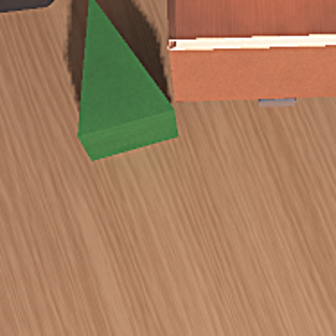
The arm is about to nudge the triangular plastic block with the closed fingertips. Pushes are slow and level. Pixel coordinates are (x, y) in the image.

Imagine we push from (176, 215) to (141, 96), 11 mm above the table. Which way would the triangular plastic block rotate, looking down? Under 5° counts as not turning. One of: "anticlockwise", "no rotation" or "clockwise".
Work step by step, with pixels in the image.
In the image, it goes mostly up.
The center of mass is at (119, 94). Projected to the push's height, it's at (121, 101).
The push's line passes right of the center of mass.
Pushing up, right of the center of mass, turns it counterclockwise.
Answer: anticlockwise
